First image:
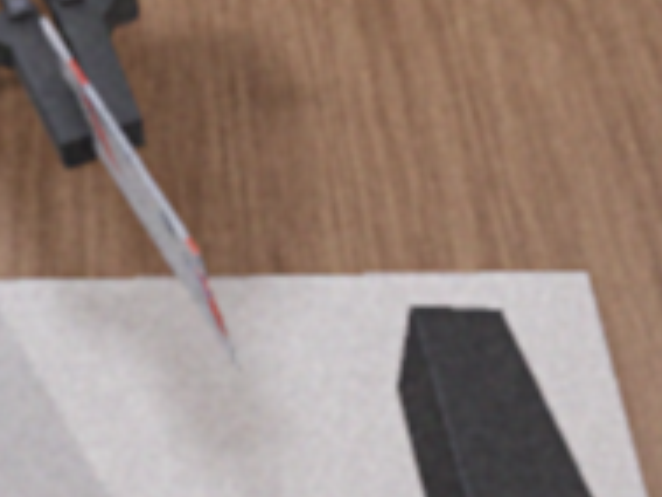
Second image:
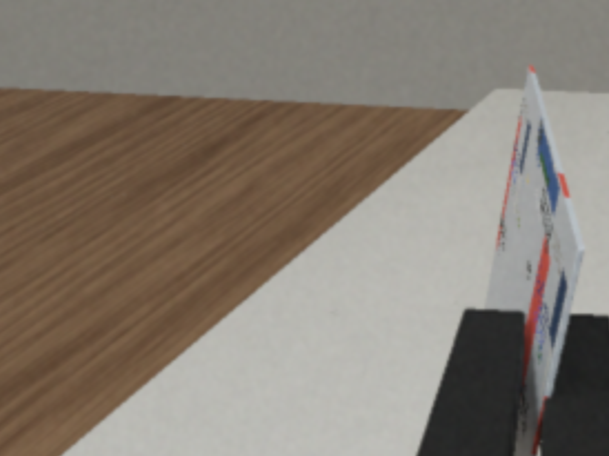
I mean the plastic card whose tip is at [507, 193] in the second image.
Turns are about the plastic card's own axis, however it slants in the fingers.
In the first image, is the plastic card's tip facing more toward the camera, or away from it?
toward

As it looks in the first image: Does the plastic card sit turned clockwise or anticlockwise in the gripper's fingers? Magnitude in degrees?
anticlockwise, 9°

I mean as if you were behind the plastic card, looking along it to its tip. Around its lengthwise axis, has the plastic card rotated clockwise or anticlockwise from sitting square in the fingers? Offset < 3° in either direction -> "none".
clockwise

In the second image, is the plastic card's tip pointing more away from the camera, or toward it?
away
